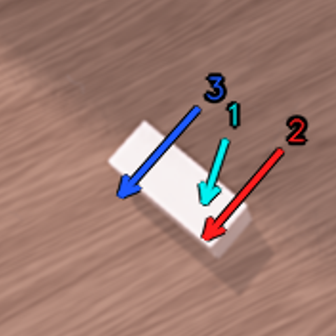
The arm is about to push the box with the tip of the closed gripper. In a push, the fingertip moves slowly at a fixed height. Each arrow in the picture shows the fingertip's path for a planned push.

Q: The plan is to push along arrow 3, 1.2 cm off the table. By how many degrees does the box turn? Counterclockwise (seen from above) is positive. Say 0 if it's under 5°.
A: 58
